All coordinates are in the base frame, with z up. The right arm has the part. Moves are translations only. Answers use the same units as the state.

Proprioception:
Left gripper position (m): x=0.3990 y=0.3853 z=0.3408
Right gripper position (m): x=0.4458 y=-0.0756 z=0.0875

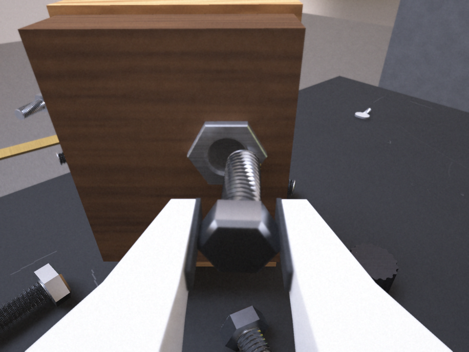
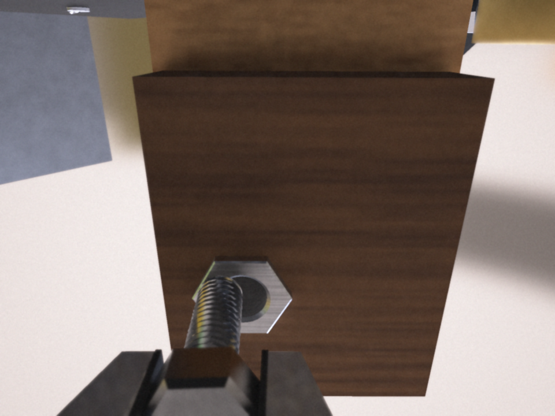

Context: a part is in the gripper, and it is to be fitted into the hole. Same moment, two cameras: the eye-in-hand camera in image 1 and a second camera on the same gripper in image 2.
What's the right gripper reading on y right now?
-0.0756 m
